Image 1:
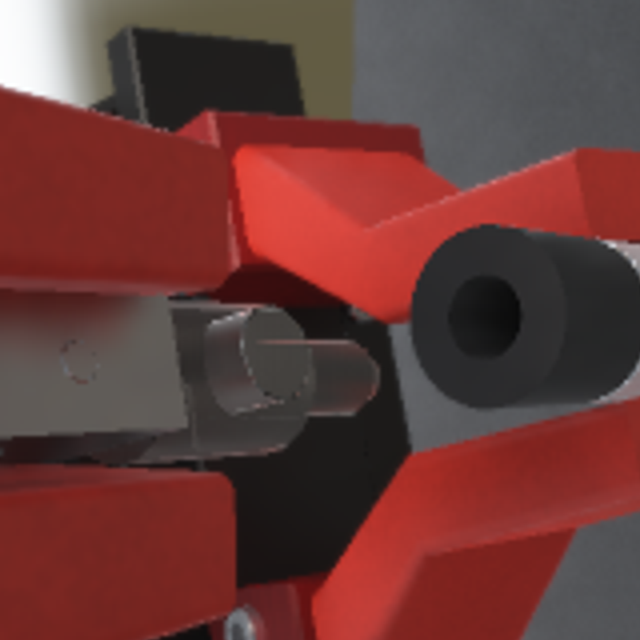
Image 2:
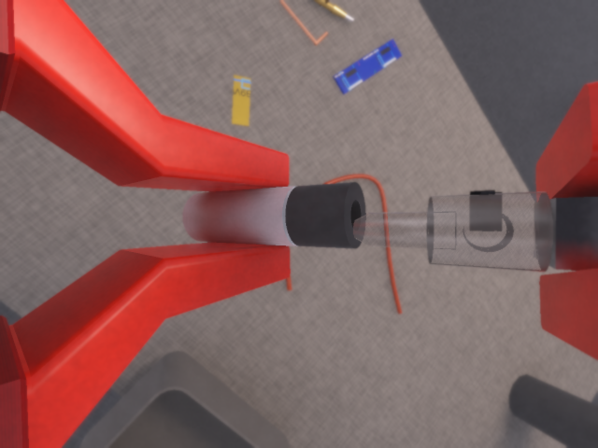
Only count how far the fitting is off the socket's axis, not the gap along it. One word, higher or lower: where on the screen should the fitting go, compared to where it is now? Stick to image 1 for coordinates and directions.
higher

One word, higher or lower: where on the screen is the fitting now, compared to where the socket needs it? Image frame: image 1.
lower

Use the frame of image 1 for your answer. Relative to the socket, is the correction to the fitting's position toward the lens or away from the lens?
Toward the lens
